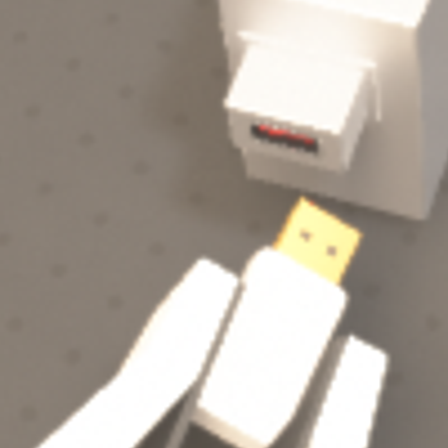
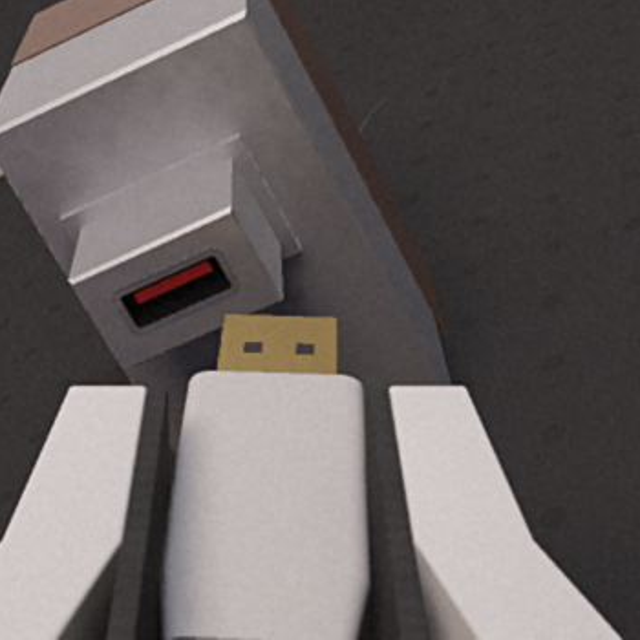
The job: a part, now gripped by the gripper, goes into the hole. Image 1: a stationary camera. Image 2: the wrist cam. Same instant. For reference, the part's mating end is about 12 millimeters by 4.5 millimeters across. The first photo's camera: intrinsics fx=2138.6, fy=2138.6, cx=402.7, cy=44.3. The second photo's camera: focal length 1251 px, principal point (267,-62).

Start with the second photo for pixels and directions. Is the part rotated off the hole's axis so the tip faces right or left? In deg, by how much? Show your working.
Tip at (281,333)
30 mm back along its center line: (267,552)
If it were straight, that would be at (291,541)
The difference has a component of 24.5 px left
At about 12.04 px/mm, that's 24.5 / 12.04 = 2.0 mm
Its back end leans asin(2.0 / 30) = 4° that way, so its tip points right
Final answer: 4 deg right
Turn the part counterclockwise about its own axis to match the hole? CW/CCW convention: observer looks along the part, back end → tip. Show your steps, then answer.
Across its tip, its midline runs from (224,331) to (338,334)
Matched to the hole, that would run from (230,352) to (332,312)
So it's rolled about 26° clockwise
Final answer: Yes
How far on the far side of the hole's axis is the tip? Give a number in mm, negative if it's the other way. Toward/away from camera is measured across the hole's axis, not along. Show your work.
The second photo: tip at (281,333), hole at (176,292)
The first photo: tip at (327,220), hole at (285,139)
Let g be the gap along the axis, d the offset away from the second photo's camera, and s the offset to the right in the second photo
s ≈ 11.7 mm
In the second photo it looks 3.3 mm out along the axis: 0.53 g + 0.85 d - 0.06 s = 3.3
In the first photo it looks 10.1 mm out along the axis: 0.86 g + 0.49 d + 0.1 s = 10.1
Solving: g = 11.9 mm, d = -2.7 mm
Final answer: -2.7
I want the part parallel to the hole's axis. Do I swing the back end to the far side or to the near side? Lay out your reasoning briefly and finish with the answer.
If it were straight, the part would be seen about 33° from end-on
It's seen about 35° from end-on
Its back end leans 35 - 33 = 2° to the far side, so its tip points to the near side
Final answer: Near side
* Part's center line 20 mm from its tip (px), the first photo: (280,317)
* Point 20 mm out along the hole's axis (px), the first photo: (246,234)
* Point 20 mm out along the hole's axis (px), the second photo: (165,401)
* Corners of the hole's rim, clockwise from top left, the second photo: (118,297), (214,254), (233,287), (138,330)
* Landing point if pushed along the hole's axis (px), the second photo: (278,273)
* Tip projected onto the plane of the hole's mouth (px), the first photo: (348,165)
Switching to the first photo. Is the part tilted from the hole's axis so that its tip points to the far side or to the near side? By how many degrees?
1 deg to the near side
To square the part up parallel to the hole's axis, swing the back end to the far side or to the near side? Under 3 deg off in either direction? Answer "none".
none
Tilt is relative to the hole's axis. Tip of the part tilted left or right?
Right
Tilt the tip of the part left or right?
Left
